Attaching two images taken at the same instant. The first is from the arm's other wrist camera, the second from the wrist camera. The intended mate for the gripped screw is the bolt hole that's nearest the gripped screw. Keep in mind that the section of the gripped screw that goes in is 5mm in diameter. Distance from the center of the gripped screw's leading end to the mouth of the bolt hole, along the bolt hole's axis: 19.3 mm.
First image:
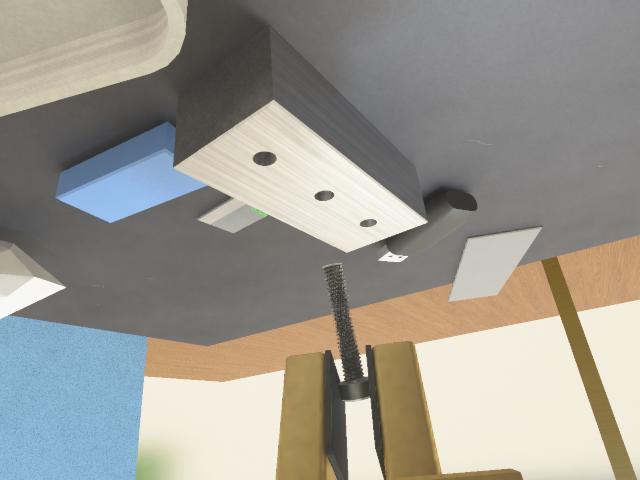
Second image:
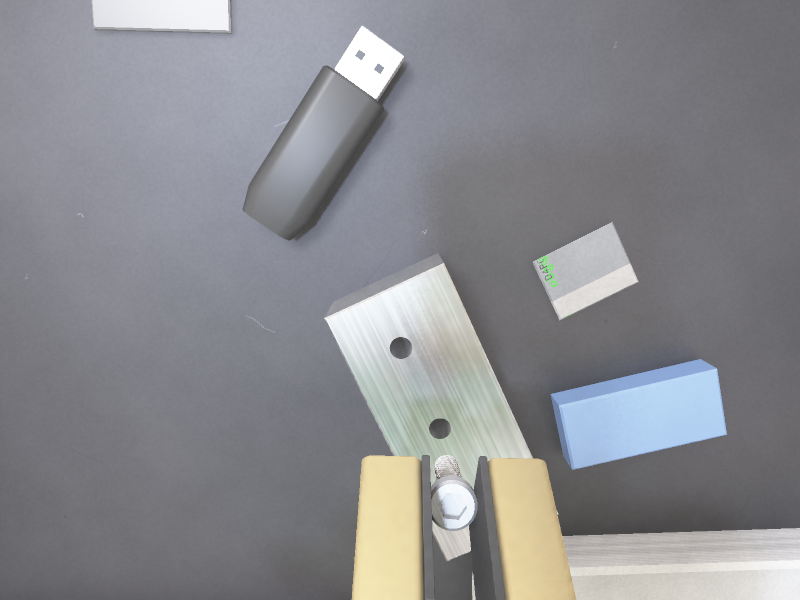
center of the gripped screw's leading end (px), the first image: (331, 264)
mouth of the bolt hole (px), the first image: (324, 195)
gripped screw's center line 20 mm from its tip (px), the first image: (348, 349)
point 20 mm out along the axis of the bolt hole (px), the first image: (332, 267)
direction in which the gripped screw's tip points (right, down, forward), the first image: [-0.19, -0.97, 0.18]
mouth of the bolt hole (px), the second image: (440, 428)
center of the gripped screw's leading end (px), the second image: (446, 466)
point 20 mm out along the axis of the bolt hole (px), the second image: (446, 467)
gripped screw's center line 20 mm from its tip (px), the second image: (450, 489)
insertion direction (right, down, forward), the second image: [0.00, -0.20, 0.98]
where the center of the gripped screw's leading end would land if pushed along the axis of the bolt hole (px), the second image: (440, 429)
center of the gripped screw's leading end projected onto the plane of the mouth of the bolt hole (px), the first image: (324, 195)

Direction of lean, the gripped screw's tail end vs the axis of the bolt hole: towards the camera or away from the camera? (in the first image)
away

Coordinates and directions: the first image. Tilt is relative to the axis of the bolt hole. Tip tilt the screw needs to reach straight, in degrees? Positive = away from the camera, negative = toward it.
+15°

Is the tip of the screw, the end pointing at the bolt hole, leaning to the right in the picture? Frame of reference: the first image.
No

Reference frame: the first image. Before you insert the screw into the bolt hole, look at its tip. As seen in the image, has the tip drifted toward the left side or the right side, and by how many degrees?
The left side, 5 degrees

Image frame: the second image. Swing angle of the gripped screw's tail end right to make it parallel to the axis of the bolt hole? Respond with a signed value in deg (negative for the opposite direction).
0
